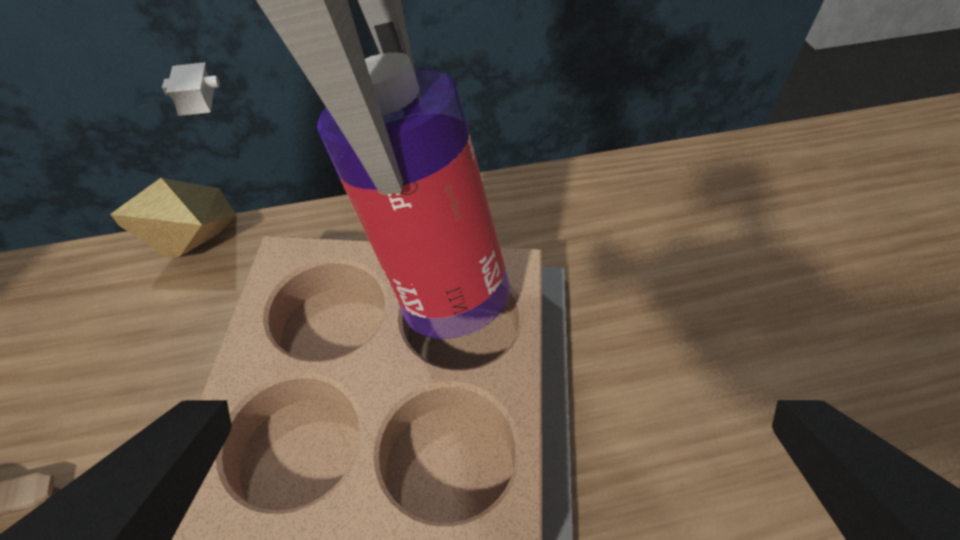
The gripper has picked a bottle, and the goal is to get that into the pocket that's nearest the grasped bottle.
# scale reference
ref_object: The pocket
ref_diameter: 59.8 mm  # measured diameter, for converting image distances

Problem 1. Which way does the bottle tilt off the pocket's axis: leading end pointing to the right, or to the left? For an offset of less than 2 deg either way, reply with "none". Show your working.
Leading end at (457, 298)
50 mm back along its center line: (429, 221)
If it were straight, that would be at (453, 233)
The difference has a component of 23.9 px to the left
At about 2.27 px/mm, that's 23.9 / 2.27 = 10.5 mm
Its rear end leans asin(10.5 / 50) = 12° that way, so its leading end points to the right
Answer: right
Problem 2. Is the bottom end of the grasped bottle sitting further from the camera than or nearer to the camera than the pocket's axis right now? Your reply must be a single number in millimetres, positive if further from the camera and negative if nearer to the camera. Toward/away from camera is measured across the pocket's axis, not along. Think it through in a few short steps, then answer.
Leading end at (457, 298), pocket at (460, 314)
Gap along the axis ≈ 7.4 mm
Pushed straight in, it lands at (457, 306)
Its miss has a component of 7.5 px further from the camera
Scale that way ≈ 1.64 px/mm
Offset = 7.5 / 1.64 = 4.6 mm
Answer: 4.6
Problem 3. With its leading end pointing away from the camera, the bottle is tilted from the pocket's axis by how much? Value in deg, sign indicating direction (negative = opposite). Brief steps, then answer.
If it were straight, the bottle would be seen about 35° from end-on
It's seen about 47° from end-on
Its rear end leans 47 - 35 = 12° further from the camera, so its leading end points nearer to the camera
Answer: -12
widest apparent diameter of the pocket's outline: 117 px
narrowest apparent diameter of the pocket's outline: 99 px
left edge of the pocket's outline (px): (401, 317)
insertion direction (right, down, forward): [0.01, 0.62, 0.79]
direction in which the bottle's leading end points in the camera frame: [0.23, 0.73, 0.65]
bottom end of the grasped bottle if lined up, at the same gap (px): (460, 306)
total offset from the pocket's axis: 4.7 mm
